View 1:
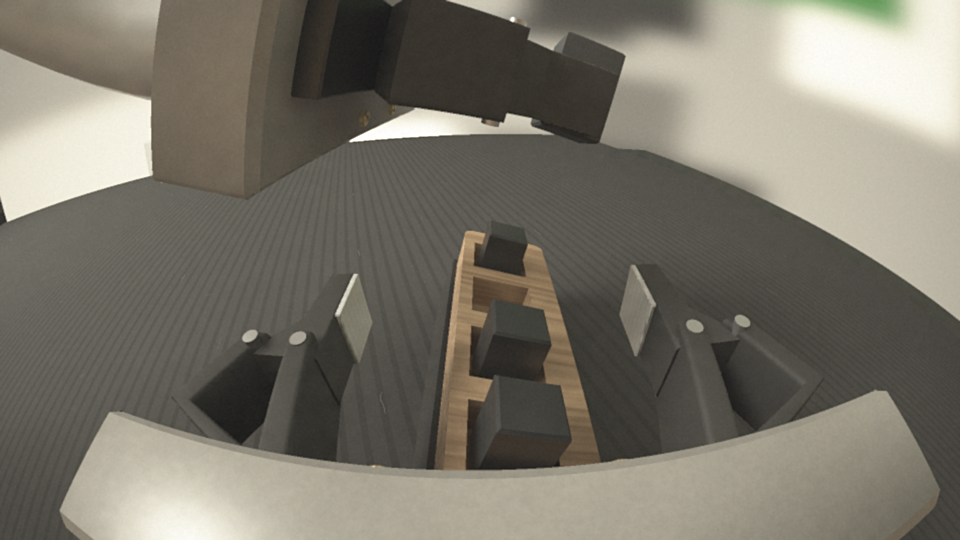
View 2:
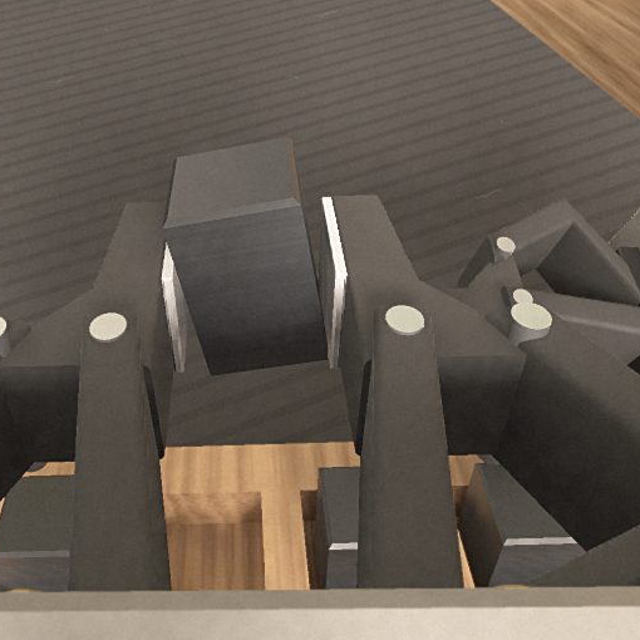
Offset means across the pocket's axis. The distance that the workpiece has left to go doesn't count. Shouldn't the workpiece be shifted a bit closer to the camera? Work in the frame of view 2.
No
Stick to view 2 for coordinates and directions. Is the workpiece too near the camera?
Yes
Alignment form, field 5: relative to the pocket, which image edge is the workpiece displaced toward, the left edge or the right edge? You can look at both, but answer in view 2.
Right edge
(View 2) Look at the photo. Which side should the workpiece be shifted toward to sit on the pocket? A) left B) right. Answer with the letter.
A
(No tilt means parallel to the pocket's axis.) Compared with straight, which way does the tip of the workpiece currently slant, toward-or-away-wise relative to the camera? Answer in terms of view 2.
Toward the camera
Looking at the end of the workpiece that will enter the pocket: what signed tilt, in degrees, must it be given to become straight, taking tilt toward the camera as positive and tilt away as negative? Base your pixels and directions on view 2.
-3°
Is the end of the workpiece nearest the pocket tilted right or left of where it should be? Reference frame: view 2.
right
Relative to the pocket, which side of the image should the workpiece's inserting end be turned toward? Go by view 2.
Left
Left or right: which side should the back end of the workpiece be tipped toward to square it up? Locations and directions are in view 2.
Right
